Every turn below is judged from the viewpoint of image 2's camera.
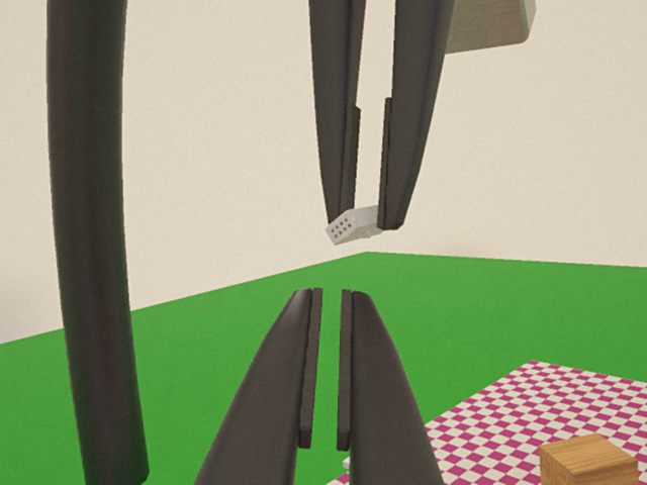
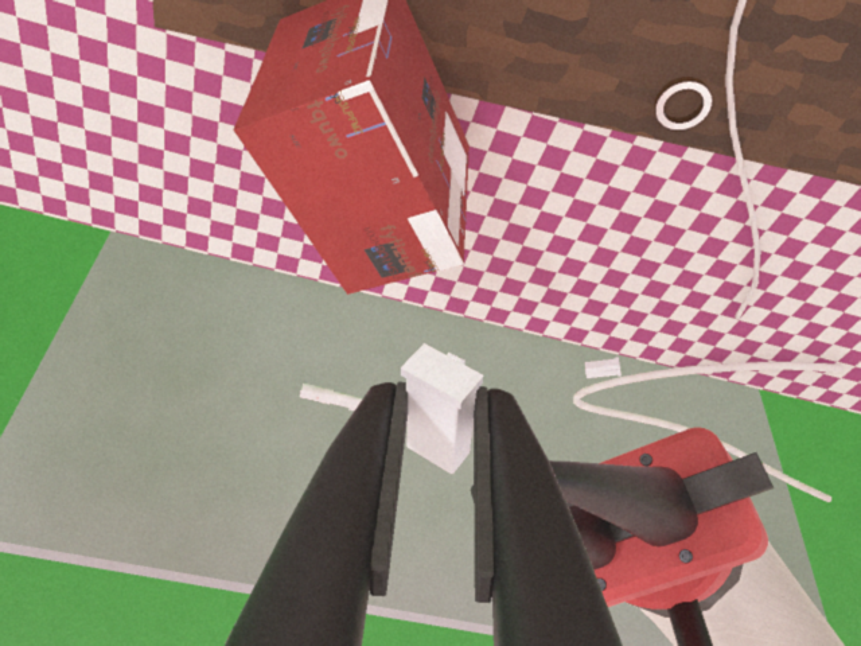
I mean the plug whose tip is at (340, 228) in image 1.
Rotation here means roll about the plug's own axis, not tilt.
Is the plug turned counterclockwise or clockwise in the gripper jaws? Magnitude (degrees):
Clockwise, 32°

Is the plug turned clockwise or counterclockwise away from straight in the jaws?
Clockwise
